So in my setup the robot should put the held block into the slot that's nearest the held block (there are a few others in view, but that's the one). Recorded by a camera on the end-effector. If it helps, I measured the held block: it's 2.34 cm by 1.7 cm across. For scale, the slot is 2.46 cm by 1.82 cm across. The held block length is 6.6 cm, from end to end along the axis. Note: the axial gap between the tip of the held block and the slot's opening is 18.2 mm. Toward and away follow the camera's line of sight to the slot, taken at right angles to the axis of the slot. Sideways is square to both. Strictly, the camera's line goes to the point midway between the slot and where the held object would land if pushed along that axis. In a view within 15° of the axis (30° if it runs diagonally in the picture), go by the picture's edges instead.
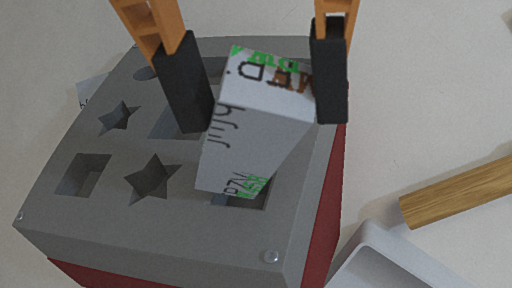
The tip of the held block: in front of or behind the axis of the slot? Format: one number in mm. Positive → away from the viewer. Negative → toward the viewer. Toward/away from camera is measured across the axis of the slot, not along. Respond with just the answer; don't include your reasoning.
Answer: -6.6

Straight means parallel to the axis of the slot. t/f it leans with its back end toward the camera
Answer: true

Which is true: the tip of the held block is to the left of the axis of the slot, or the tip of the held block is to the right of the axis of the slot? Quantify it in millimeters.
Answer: Left, 3.0 mm

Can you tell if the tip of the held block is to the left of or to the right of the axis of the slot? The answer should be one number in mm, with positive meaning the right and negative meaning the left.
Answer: -3.0

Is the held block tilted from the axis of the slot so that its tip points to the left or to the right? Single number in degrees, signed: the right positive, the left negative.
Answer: -16

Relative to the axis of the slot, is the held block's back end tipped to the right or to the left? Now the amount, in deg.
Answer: Right, 16 degrees

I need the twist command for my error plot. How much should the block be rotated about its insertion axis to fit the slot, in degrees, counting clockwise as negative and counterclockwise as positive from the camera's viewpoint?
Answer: -9°

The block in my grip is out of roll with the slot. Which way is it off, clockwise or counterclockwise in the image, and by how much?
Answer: Counterclockwise, by 9°.
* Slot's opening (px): x=240, y=187
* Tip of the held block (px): x=227, y=173
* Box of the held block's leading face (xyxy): [194, 148, 258, 199]
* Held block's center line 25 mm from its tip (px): x=239, y=148
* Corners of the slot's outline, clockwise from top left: x=221, y=169, x=272, y=173, x=261, y=207, x=208, y=201
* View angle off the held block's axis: 22 degrees
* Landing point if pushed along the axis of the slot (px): x=238, y=200
